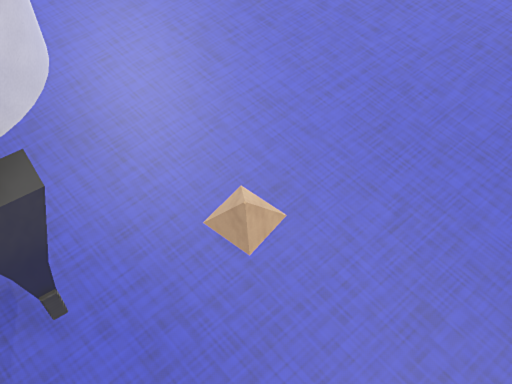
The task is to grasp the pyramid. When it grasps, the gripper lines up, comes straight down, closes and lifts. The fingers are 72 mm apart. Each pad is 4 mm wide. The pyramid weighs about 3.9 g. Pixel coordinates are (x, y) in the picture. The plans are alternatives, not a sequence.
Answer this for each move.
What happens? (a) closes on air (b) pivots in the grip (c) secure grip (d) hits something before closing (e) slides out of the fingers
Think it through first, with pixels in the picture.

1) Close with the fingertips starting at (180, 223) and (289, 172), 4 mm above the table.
Way in: clear.
The fingers overlap it by 4 mm from their tips.
They meet a corner or a slope.
That's too steep for friction to hold.
Answer: e

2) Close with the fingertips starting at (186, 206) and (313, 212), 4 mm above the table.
Way in: clear.
The fingers overlap it by 11 mm from their tips.
They meet a corner or a slope.
That's too steep for friction to hold.
Answer: e
